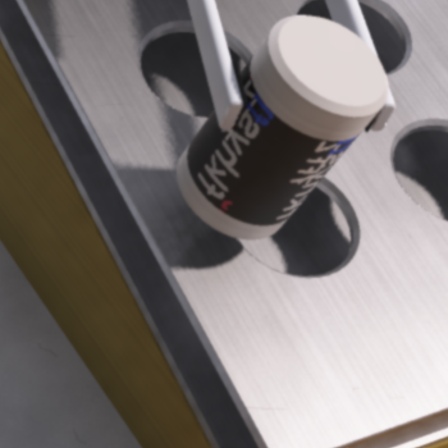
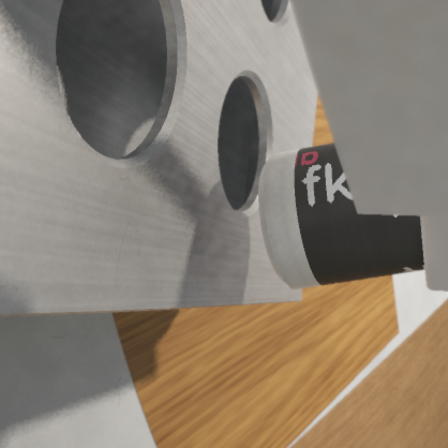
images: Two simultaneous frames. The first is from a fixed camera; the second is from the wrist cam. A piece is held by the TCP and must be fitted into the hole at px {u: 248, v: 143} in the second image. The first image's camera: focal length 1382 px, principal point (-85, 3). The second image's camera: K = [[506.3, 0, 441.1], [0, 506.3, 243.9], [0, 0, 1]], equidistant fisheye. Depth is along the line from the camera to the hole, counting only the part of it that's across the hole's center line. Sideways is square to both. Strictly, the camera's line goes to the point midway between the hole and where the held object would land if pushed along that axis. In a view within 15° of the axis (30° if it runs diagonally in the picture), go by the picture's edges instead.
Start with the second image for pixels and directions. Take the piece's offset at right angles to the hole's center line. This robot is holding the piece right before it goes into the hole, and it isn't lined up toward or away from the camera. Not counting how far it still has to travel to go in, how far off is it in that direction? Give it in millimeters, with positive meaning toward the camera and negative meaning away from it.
+11.8 mm
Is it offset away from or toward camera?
Toward
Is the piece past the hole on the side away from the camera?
No
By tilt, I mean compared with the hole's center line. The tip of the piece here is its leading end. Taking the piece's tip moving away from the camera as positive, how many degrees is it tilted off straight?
-4°
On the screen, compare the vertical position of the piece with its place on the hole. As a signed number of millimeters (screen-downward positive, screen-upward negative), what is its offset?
+21.7 mm
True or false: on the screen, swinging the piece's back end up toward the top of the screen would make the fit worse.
True
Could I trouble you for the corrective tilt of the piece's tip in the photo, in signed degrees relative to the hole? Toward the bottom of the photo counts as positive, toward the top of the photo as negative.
-11°
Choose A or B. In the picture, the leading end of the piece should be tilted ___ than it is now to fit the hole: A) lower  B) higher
B
